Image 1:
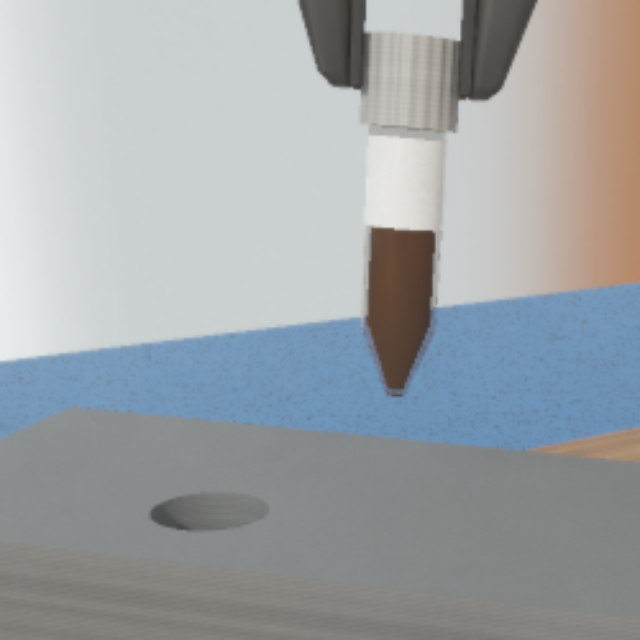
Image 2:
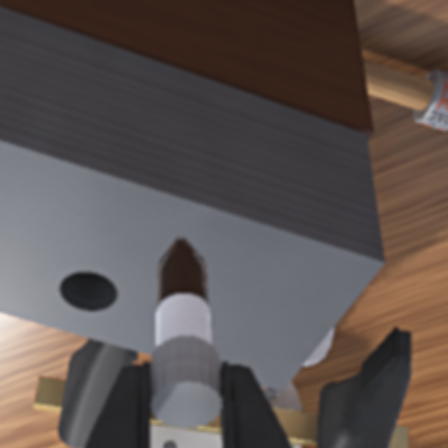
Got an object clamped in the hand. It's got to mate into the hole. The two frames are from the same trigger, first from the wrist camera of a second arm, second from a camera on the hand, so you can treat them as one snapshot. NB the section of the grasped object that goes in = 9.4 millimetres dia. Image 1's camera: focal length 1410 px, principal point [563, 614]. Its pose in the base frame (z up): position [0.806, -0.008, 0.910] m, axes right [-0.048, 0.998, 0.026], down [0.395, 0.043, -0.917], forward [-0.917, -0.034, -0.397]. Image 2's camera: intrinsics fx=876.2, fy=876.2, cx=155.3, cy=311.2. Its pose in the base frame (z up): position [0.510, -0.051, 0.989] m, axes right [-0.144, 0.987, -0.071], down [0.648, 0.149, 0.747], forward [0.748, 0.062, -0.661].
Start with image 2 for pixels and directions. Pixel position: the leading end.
[181, 240]

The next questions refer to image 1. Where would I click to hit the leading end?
[394, 394]

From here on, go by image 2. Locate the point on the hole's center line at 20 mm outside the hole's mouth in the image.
[77, 361]

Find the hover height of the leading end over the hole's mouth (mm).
7.2 mm

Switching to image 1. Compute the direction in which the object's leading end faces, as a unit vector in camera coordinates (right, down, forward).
[-0.09, 0.95, 0.30]

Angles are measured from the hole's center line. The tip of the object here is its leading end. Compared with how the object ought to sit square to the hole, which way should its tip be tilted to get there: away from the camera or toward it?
Away from the camera

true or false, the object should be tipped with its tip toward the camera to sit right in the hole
false

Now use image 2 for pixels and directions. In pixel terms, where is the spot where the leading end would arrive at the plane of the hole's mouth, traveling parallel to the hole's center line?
[182, 216]

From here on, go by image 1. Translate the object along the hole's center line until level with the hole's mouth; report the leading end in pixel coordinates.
[396, 448]

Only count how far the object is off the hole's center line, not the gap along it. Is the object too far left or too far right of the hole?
right

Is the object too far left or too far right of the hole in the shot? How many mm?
Right, 22.5 mm

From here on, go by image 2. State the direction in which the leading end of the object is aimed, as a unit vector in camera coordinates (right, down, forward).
[0.00, -0.69, 0.73]

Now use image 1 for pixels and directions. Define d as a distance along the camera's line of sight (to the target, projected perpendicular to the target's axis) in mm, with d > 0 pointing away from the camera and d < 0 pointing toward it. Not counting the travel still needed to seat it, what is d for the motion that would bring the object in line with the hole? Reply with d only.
-22.4

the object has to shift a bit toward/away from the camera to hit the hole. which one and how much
toward, 22.4 mm

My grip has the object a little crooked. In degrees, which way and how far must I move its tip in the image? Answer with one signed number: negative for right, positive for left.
-4.5°

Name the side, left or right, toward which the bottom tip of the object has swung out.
left

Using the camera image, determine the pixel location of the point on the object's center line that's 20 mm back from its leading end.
[403, 234]

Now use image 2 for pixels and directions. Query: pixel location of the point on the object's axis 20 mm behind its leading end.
[183, 310]

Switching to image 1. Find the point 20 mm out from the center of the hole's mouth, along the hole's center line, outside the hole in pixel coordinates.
[196, 335]

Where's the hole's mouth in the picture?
[210, 511]

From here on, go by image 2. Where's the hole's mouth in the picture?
[88, 291]

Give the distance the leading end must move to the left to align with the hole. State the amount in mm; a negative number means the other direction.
17.9

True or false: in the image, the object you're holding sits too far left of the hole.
False
